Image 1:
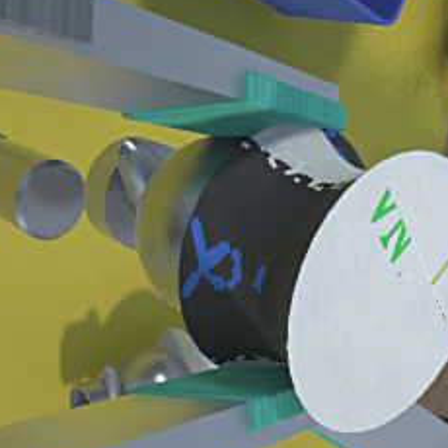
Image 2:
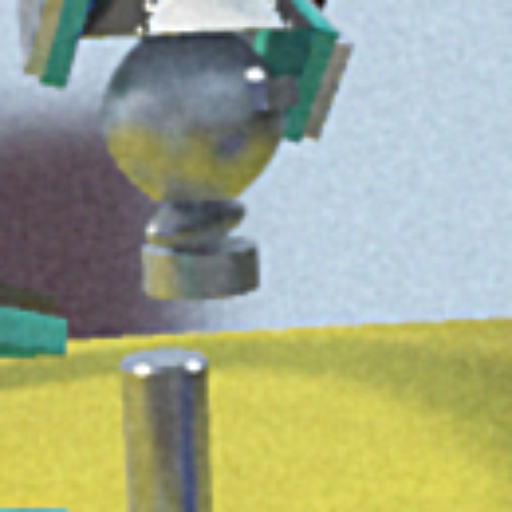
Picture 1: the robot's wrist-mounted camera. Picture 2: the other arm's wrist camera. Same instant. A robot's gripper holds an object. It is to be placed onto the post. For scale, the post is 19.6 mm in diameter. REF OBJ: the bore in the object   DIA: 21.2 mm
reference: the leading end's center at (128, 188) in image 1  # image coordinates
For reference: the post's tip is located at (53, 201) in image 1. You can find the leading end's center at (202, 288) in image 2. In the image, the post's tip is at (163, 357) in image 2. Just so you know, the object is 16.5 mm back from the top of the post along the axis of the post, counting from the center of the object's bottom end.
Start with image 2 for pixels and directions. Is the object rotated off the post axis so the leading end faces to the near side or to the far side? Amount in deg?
Far side, 3°
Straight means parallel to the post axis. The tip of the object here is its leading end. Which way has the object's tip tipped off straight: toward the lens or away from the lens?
Away from the lens, by 3°.
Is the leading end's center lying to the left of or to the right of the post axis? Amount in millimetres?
Right, 9 mm
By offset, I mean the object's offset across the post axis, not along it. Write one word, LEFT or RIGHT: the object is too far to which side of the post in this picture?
RIGHT
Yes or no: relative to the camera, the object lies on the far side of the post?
No
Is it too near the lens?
Yes
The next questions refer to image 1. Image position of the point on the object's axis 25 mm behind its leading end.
(193, 215)
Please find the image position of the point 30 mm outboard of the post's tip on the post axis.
(115, 230)
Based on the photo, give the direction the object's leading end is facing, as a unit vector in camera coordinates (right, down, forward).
[-0.77, -0.27, 0.57]
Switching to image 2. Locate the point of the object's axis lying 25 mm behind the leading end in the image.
(196, 168)
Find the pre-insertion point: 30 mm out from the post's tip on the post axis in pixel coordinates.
(157, 220)
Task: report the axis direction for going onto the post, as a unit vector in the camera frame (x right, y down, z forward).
[0.04, 0.96, 0.29]
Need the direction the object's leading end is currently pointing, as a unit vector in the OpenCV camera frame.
[0.06, 0.94, 0.33]
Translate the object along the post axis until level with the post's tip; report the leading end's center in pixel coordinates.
(205, 364)
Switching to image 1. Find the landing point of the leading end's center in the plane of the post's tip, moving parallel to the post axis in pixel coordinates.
(93, 175)
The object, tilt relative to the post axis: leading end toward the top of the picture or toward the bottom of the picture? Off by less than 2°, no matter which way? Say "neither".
neither
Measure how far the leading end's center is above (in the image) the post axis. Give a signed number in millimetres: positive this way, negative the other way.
10
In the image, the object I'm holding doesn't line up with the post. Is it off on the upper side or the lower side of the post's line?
upper
